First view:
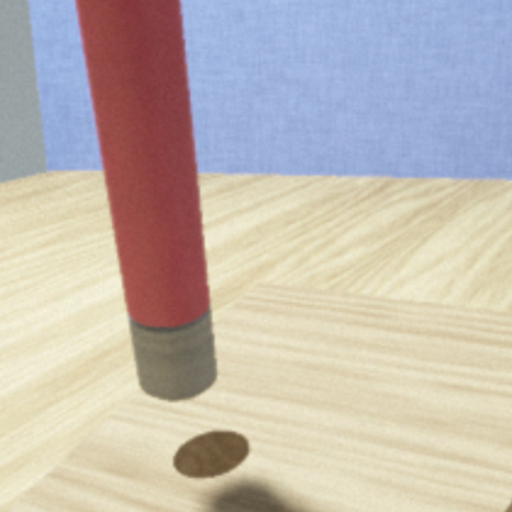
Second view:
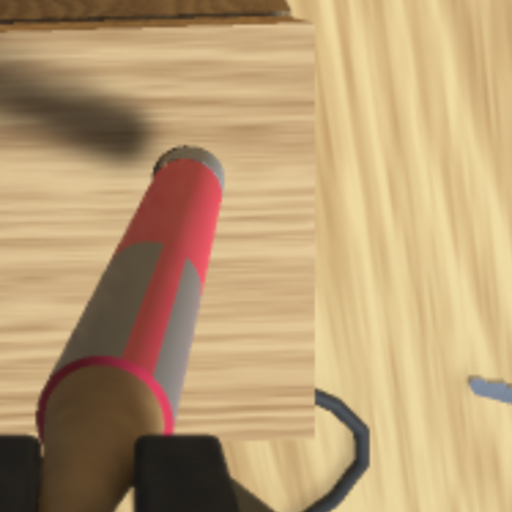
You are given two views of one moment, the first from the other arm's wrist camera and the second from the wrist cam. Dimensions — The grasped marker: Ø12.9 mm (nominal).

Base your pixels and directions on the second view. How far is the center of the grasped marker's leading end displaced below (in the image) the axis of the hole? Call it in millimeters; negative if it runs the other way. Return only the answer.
-3
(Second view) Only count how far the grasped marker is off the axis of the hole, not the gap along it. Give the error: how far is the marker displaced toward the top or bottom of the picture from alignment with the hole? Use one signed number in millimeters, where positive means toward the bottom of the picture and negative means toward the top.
-3 mm
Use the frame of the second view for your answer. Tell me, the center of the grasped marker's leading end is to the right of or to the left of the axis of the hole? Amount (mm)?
0 mm
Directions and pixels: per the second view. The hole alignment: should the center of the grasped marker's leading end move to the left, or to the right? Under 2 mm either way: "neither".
neither
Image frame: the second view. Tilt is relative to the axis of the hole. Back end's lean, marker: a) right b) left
b
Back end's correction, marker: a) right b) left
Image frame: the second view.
a
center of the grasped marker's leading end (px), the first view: (178, 381)
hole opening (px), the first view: (211, 453)
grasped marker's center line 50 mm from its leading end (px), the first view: (136, 65)
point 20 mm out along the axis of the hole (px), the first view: (184, 355)
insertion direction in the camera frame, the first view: [0.20, 0.77, 0.60]
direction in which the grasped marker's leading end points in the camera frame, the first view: [0.06, 0.74, 0.67]
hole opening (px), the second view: (185, 179)
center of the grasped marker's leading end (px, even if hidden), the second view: (191, 178)
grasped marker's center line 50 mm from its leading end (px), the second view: (167, 244)
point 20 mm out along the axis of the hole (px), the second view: (194, 198)
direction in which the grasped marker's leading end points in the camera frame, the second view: [0.15, -0.16, 0.97]
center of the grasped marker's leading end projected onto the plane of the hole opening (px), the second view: (183, 163)
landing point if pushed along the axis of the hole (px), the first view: (202, 464)
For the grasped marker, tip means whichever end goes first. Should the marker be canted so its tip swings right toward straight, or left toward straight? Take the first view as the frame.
Right
